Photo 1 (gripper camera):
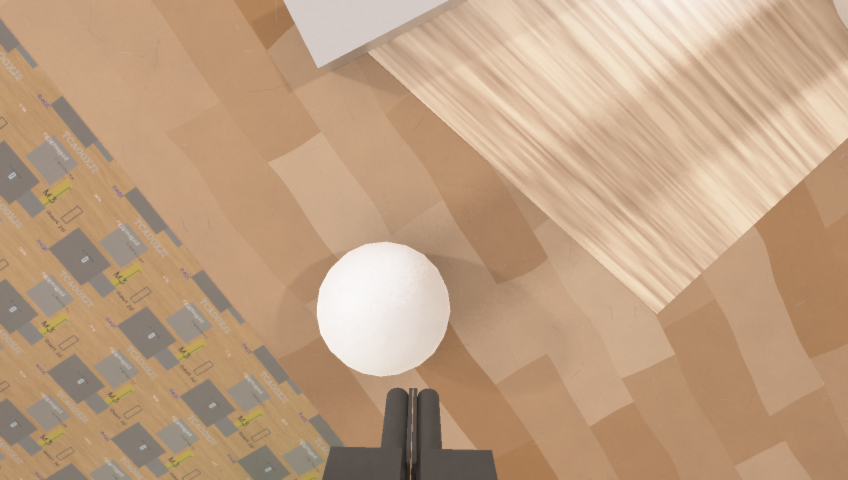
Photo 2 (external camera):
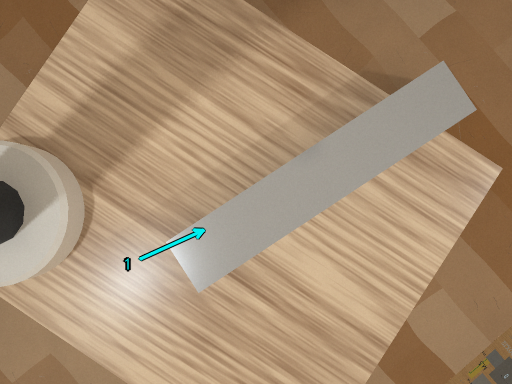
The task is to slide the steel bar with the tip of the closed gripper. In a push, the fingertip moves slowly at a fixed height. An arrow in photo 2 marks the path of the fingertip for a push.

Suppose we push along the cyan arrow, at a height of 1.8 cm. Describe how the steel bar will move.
It slides along with almost no turn.
